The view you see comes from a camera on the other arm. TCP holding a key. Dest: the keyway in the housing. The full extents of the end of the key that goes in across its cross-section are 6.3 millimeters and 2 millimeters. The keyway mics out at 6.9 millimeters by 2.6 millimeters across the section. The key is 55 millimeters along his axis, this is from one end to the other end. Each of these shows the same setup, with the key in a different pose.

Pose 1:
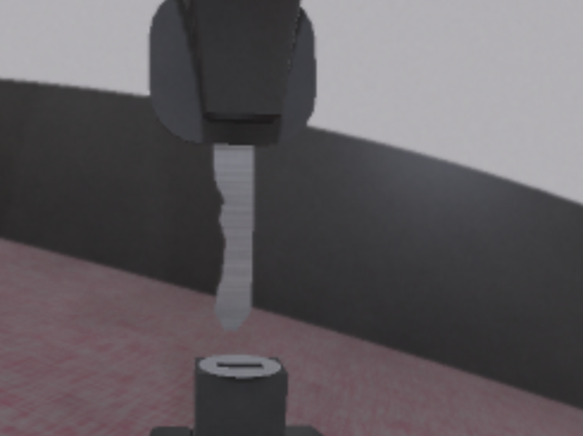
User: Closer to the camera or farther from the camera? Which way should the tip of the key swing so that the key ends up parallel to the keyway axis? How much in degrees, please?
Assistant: 0.0 degrees

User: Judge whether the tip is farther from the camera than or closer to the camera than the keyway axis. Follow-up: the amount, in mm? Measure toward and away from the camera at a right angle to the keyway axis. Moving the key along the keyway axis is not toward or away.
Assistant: Farther, 8.7 mm
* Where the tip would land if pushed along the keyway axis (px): (229, 350)

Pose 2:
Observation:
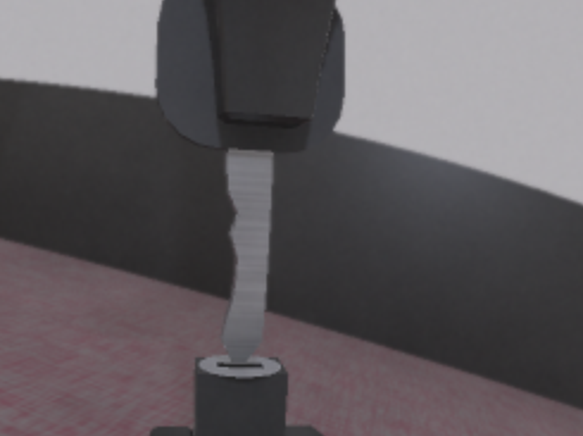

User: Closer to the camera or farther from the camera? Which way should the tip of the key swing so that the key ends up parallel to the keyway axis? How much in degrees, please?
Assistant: Farther, 0.5 degrees

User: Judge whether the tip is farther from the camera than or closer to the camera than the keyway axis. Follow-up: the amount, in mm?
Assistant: Closer, 4.1 mm

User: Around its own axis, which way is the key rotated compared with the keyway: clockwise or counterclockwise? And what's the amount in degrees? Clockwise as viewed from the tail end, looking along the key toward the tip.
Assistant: Counterclockwise, 4.3 degrees
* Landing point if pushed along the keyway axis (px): (237, 372)

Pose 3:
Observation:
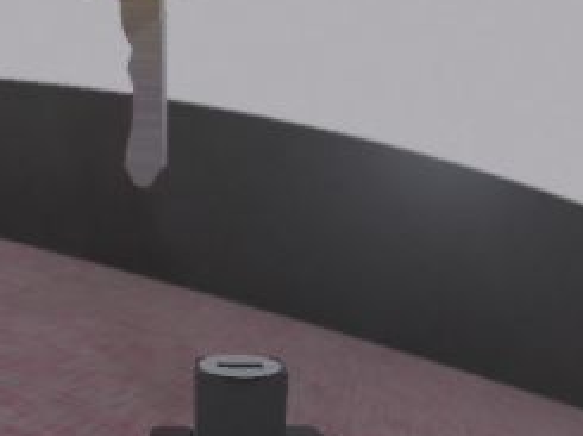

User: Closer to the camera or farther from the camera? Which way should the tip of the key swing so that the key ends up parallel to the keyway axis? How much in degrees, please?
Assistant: Closer, 13.9 degrees

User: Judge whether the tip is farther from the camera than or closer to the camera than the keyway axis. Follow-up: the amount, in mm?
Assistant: Farther, 4.5 mm

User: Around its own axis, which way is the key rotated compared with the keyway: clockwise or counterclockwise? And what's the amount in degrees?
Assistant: Clockwise, 18.9 degrees
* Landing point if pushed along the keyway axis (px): (144, 356)
